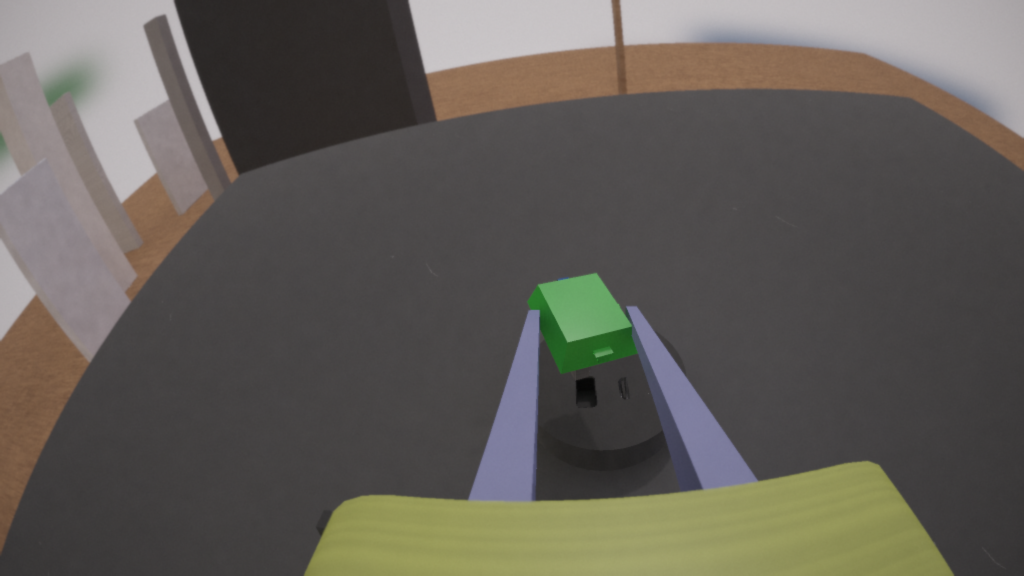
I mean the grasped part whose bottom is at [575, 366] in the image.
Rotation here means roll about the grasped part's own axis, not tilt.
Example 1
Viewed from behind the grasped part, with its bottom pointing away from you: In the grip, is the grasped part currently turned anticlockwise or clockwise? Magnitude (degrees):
19 degrees anticlockwise

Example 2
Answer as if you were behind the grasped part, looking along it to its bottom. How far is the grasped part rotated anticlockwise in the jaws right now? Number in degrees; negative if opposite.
19

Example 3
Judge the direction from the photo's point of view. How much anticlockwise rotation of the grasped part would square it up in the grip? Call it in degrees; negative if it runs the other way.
-19
